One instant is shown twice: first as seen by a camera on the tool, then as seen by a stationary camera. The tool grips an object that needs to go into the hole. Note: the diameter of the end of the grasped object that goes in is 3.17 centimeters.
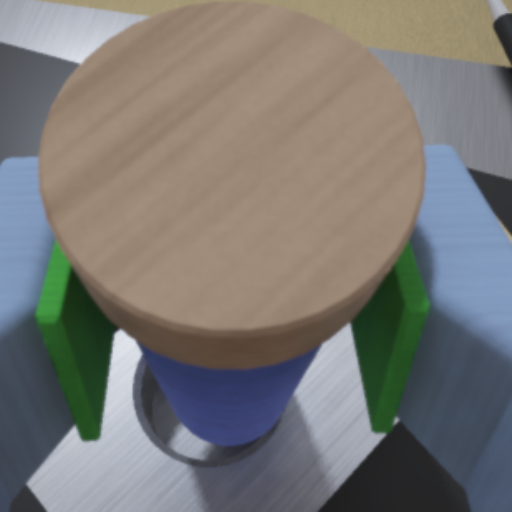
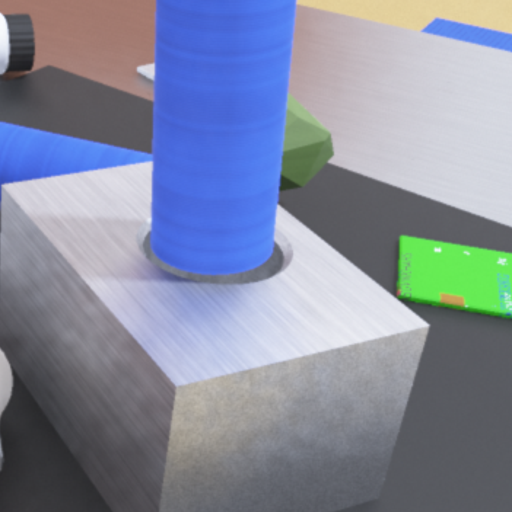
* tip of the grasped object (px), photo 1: (228, 382)
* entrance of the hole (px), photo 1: (209, 385)
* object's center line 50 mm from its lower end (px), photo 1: (228, 335)
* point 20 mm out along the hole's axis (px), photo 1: (206, 364)
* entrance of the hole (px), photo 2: (214, 243)
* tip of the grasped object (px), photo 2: (211, 243)
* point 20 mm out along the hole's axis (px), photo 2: (224, 175)
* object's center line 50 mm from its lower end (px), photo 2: (222, 56)
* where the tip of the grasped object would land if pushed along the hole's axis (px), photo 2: (210, 252)
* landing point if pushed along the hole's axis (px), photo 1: (228, 385)

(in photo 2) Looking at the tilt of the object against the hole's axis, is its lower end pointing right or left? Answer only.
right

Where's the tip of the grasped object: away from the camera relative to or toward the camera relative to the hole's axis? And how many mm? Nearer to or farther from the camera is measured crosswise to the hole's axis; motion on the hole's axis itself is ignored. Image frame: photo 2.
toward, 4.9 mm

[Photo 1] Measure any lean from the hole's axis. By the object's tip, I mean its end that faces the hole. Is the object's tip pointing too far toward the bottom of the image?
No

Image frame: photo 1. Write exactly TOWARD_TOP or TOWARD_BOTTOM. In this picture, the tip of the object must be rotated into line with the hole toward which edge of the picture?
TOWARD_BOTTOM
